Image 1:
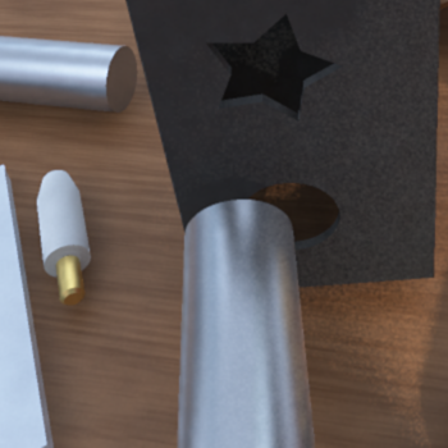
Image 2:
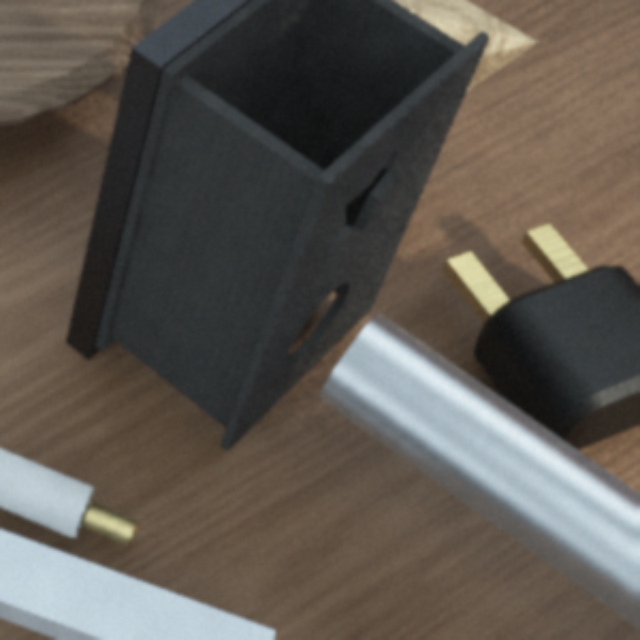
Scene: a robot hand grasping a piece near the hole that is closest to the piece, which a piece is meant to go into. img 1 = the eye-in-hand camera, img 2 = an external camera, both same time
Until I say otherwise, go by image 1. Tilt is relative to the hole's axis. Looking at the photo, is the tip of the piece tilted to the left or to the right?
To the left.
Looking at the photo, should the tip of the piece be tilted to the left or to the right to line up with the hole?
To the right.
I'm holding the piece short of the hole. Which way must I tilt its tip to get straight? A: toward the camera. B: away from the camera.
B
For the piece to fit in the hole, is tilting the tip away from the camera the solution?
Yes
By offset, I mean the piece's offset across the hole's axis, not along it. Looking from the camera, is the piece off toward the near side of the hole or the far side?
Near side
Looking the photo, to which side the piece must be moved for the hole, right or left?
Right
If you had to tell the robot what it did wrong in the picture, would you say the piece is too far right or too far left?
I'd say it's too far left.
